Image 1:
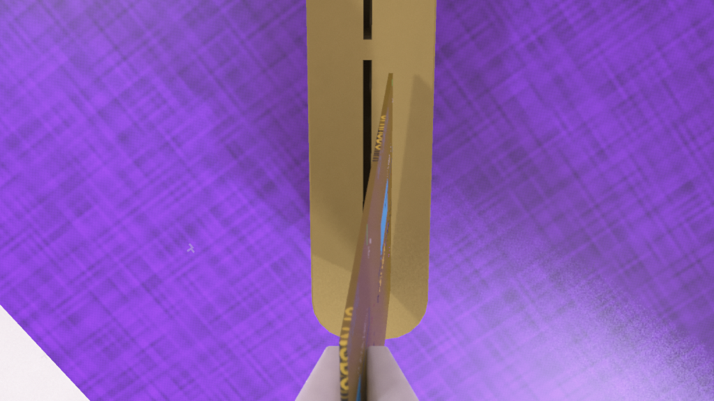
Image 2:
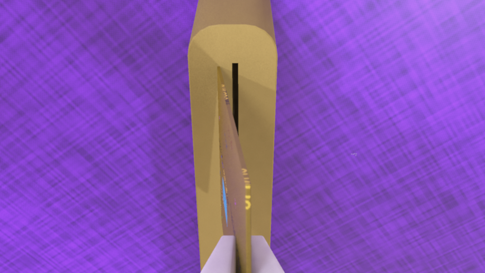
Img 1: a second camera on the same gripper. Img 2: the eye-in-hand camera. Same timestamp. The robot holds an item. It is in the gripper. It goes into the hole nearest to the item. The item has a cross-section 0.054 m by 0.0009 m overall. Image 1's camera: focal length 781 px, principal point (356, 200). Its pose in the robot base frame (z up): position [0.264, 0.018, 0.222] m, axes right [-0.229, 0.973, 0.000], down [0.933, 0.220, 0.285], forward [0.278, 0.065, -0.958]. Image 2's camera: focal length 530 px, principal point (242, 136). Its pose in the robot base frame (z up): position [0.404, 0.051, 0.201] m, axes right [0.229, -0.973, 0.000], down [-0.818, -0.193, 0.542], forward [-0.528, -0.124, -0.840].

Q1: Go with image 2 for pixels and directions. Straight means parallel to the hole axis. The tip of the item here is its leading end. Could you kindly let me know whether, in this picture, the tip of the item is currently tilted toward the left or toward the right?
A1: The tip is tilted toward the left.
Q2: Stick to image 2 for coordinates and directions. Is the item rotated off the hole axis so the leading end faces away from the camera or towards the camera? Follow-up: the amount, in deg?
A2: 12.8° away
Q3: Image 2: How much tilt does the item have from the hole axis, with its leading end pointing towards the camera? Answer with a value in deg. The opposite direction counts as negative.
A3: -12.8
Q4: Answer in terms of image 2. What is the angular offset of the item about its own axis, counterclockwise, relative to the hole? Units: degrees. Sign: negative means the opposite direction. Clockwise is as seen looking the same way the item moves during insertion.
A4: 0.0
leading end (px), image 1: (389, 188)
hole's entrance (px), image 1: (367, 181)
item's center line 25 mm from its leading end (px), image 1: (381, 249)
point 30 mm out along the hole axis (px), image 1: (368, 222)
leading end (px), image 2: (220, 146)
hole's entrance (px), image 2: (235, 137)
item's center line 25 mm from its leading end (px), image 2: (225, 178)
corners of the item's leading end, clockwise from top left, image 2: (217, 70), (220, 70), (223, 215), (221, 215)
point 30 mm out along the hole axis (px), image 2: (234, 193)
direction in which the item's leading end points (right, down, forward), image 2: [-0.10, -0.35, 0.93]
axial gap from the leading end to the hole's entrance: 6 mm
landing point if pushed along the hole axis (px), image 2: (221, 136)
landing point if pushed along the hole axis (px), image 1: (388, 181)
